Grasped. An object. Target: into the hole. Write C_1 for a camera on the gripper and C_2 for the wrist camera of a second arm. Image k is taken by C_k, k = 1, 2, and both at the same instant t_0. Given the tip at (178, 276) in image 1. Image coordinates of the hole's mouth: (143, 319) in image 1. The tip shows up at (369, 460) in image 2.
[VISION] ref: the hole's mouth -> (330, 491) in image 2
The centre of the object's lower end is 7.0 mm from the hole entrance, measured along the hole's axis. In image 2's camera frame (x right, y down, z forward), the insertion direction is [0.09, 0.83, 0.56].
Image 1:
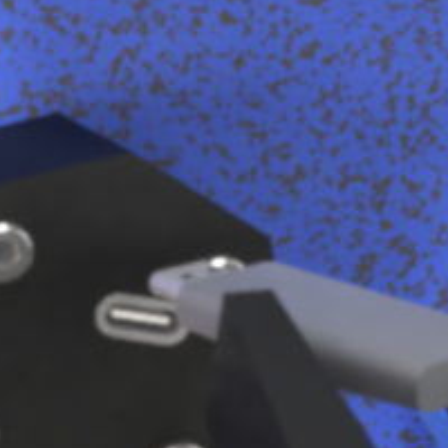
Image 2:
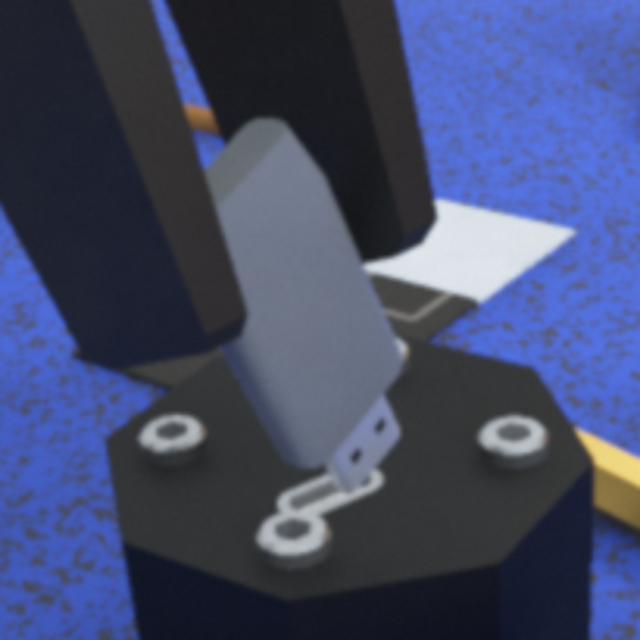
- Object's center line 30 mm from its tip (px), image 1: (424, 361)
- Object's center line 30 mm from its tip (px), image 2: (246, 212)
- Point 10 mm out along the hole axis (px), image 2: (323, 400)
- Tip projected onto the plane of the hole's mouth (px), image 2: (373, 524)
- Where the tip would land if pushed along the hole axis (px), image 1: (156, 260)

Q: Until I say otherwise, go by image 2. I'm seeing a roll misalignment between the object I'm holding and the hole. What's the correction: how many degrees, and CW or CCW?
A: 15° CW

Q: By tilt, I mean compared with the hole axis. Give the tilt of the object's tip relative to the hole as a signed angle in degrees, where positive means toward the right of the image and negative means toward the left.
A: +16°

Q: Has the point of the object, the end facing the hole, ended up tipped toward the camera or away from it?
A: Away from it

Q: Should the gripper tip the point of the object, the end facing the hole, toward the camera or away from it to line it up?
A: Toward the camera

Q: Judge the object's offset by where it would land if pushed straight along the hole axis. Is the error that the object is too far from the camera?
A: No

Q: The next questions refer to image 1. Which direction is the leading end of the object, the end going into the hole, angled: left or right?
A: left
